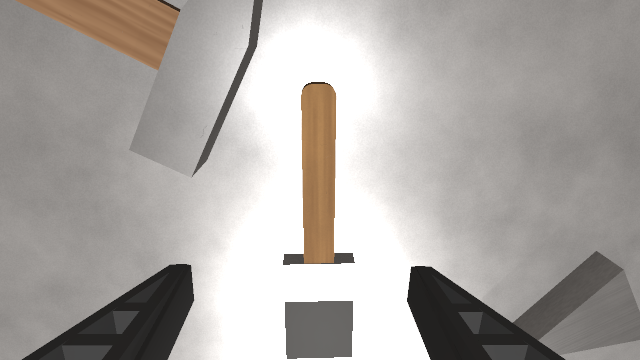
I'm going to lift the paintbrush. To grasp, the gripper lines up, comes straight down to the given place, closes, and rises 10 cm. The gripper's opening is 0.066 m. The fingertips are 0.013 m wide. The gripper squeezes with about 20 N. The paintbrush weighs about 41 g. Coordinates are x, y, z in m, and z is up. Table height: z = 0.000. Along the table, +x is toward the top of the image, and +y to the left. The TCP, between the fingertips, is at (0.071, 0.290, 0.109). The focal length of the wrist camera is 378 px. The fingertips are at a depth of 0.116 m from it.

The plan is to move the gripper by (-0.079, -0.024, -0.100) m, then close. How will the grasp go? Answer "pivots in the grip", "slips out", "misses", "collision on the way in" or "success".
collision on the way in

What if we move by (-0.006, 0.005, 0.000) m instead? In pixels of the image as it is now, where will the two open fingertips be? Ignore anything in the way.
(179, 299) and (392, 299)

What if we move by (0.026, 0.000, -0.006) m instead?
(189, 195) and (410, 198)

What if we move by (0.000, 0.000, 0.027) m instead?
(161, 348) and (436, 347)
